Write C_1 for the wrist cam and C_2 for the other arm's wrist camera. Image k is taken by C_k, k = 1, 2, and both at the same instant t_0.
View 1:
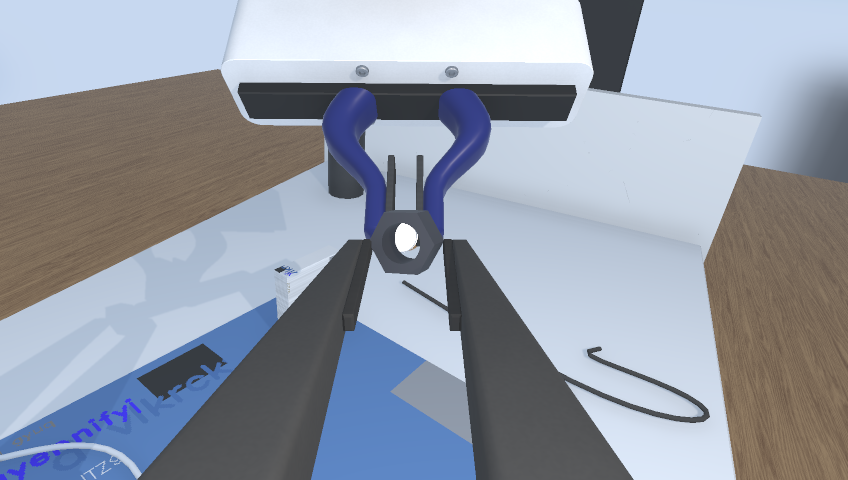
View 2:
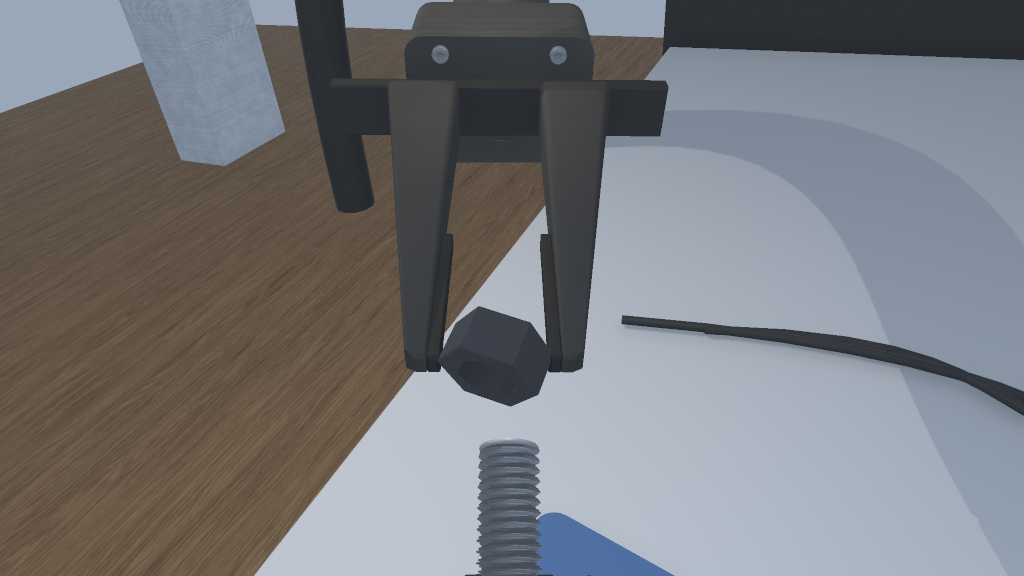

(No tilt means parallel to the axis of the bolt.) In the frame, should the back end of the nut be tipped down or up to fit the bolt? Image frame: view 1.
up

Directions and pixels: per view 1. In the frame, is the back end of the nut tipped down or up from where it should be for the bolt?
down

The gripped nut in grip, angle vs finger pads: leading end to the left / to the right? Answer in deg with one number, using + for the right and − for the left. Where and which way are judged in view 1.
20.1

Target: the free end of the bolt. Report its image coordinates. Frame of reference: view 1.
(400, 236)

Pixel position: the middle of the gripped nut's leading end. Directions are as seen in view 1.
(412, 239)

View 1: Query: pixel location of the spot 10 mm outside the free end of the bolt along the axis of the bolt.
(399, 237)

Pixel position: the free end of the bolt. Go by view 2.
(509, 446)

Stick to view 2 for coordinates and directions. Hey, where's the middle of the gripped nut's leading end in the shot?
(486, 378)

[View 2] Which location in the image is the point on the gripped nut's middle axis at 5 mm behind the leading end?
(496, 354)

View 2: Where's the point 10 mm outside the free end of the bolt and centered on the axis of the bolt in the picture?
(509, 387)

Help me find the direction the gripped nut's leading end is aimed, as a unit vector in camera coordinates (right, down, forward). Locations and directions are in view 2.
[-0.34, 0.77, -0.53]

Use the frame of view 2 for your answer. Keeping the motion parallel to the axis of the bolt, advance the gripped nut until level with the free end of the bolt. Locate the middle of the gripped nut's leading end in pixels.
(485, 446)

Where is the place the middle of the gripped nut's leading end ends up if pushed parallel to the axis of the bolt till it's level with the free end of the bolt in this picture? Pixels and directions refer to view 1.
(413, 237)

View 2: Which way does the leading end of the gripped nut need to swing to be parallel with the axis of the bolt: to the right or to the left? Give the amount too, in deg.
20.2° right

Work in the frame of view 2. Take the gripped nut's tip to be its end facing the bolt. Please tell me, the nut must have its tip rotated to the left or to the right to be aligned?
To the right.
